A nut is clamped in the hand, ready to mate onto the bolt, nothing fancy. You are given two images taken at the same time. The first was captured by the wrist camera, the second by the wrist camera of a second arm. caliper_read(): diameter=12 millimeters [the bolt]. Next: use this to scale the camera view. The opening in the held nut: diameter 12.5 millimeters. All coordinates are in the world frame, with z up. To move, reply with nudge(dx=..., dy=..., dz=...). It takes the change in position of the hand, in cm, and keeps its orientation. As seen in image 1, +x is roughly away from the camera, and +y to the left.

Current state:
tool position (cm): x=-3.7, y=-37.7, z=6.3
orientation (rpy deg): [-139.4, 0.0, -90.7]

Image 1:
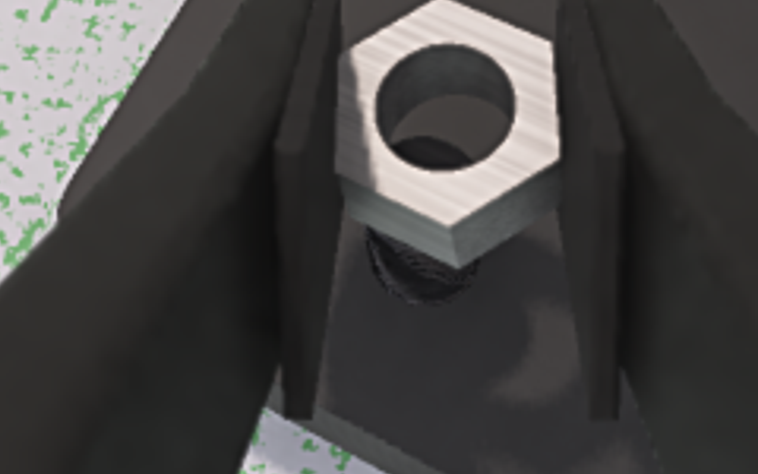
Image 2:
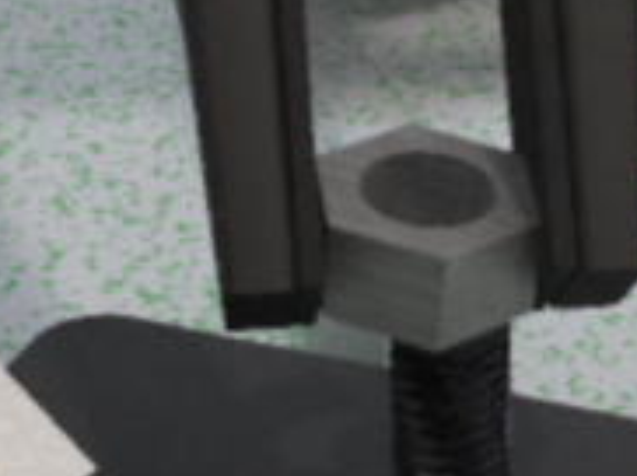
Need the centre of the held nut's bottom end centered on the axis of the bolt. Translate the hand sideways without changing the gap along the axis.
nudge(dx=-0.2, dy=0.3, dz=0.0)
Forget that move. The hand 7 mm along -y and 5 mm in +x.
nudge(dx=0.5, dy=-0.7, dz=0.0)
